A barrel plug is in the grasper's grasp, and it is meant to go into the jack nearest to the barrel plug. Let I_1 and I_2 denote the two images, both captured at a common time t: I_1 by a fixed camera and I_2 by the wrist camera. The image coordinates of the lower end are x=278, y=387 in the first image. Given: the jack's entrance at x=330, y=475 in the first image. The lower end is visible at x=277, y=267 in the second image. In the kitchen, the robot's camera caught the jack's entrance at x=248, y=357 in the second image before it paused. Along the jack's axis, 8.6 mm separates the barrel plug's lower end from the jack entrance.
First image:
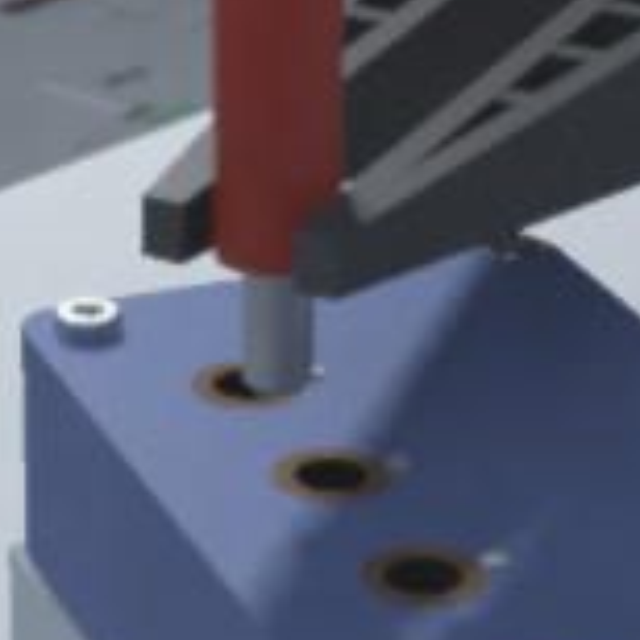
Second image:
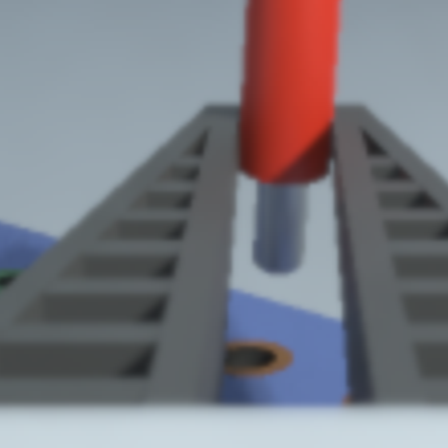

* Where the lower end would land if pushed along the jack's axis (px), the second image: x=277, y=345

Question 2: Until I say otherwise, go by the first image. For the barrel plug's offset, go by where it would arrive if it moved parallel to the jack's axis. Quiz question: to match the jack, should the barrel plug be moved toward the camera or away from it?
Away from it

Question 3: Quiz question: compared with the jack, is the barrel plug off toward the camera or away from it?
Toward it
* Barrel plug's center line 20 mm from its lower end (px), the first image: x=278, y=143
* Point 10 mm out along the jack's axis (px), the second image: x=248, y=265
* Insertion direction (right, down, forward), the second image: [0.00, 0.99, 0.11]
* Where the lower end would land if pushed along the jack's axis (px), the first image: x=276, y=482
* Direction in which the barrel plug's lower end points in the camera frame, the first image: [0.05, 0.88, 0.47]
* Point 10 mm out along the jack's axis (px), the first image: x=334, y=363
